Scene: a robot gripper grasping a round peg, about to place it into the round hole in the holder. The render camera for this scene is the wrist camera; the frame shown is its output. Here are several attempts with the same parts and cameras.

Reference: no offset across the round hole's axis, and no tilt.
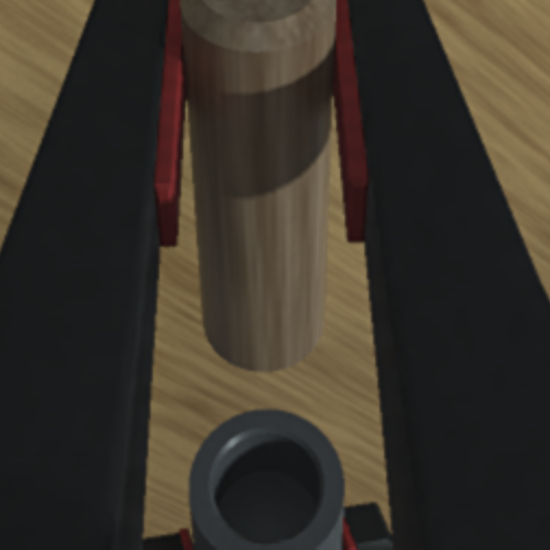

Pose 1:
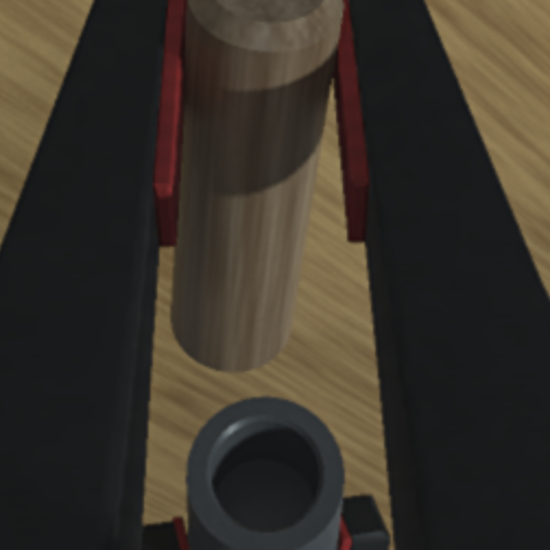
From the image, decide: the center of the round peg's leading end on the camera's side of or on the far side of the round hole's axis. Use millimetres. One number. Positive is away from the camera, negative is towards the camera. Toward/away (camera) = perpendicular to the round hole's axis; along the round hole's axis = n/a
0.0

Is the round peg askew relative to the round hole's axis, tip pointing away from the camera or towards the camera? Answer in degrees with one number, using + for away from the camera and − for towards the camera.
-0.2

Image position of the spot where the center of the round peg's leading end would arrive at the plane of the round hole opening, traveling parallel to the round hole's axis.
(229, 471)

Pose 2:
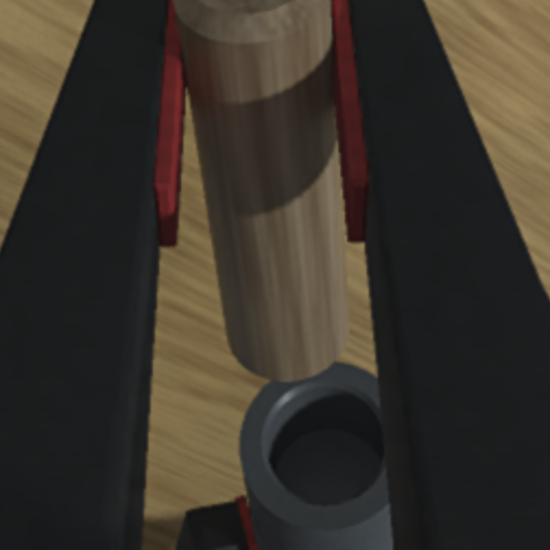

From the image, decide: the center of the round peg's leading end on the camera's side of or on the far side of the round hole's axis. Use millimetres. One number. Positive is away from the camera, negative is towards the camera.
2.2

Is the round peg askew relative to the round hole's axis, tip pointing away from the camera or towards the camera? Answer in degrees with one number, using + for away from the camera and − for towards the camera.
-2.5

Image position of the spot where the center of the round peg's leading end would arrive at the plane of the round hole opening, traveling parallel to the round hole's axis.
(299, 420)

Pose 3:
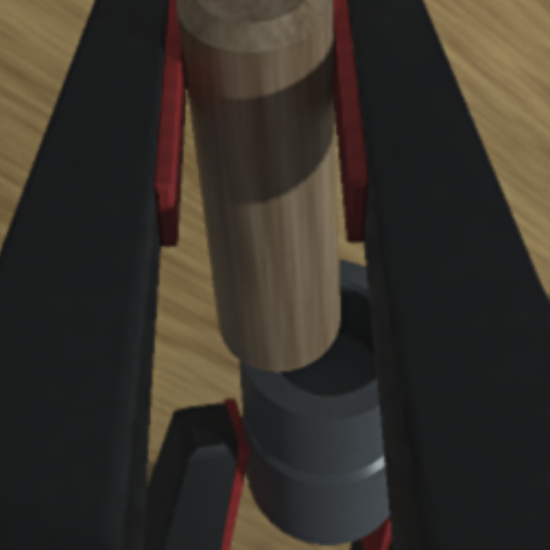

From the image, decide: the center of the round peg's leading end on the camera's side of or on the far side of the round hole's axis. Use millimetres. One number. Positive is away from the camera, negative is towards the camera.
-0.4

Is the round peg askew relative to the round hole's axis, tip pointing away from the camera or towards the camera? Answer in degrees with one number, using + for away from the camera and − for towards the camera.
0.1

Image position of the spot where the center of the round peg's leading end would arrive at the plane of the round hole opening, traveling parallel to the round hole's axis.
(279, 336)

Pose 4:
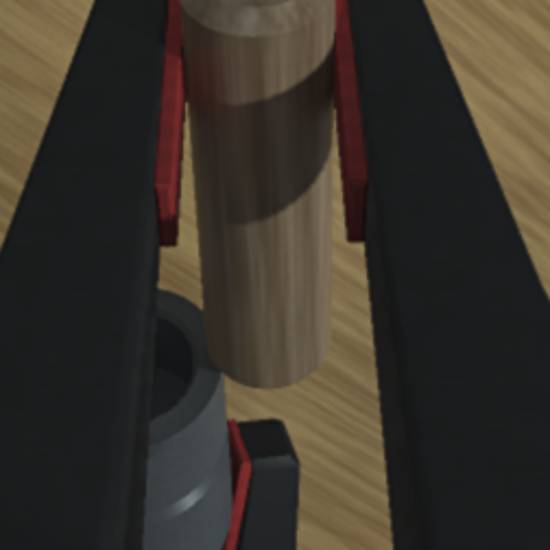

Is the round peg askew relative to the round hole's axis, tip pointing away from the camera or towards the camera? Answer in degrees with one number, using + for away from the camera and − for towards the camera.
0.0

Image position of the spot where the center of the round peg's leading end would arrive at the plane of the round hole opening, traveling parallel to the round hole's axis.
(268, 347)

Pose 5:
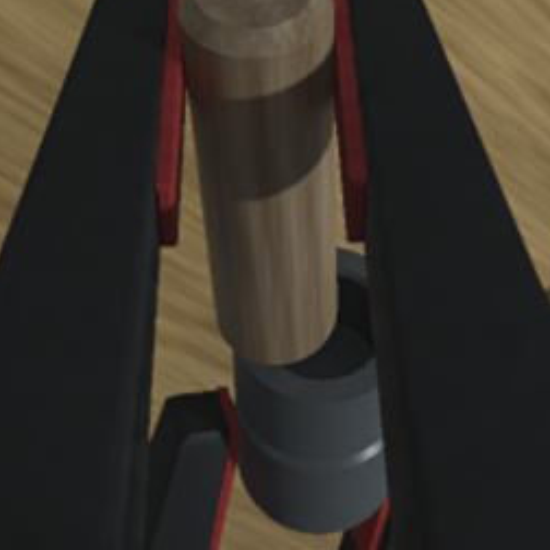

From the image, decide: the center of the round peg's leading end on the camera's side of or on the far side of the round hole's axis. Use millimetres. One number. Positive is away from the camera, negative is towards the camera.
-0.1

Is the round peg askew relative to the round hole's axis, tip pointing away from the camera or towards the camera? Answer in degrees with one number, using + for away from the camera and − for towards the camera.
2.4

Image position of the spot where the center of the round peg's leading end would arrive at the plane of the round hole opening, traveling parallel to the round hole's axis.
(276, 319)

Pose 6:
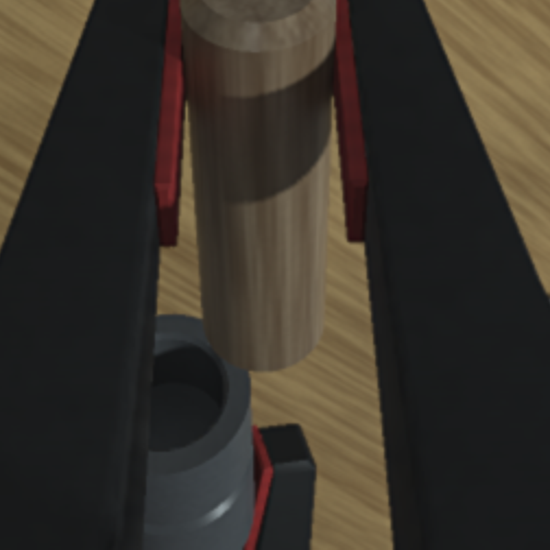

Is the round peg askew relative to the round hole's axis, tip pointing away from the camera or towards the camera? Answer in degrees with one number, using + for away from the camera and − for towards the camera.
0.0

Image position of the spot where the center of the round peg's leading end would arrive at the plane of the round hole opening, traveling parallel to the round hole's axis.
(264, 388)

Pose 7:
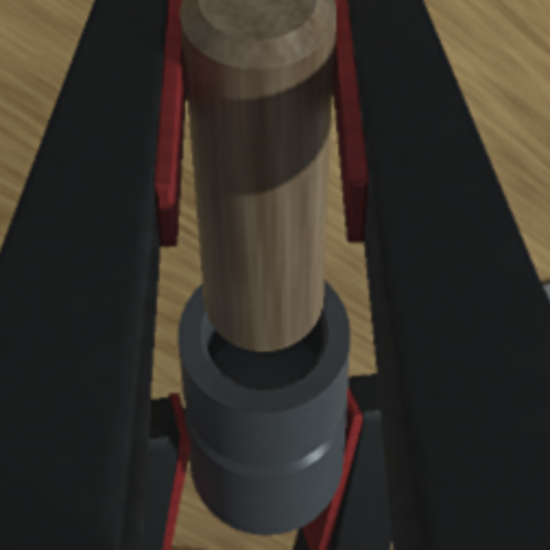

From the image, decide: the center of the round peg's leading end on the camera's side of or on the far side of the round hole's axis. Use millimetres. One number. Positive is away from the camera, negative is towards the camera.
-0.1

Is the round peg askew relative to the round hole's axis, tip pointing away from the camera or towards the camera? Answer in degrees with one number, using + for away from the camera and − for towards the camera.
4.7

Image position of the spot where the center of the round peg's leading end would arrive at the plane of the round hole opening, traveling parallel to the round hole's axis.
(264, 331)
